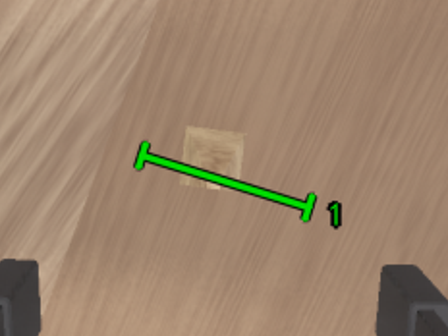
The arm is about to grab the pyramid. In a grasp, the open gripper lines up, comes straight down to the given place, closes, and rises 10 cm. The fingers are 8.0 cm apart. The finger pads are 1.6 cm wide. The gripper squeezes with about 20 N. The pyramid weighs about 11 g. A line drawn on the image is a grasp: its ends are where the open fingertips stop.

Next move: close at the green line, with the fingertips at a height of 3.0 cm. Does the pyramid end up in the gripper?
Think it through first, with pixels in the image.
Open fingertips: (142, 155) and (308, 207)
Way in: clear.
The fingers overlap it by 1.8 cm from their tips.
Width at the pads: 1.5 cm
Once gripped, the pads press on it about 15° from head-on.
Weight: about 11 g
Center of mass: (212, 165), 0.1 cm horizontally from the middle of where it's gripped
The pads can hold that.
Answer: Yes.
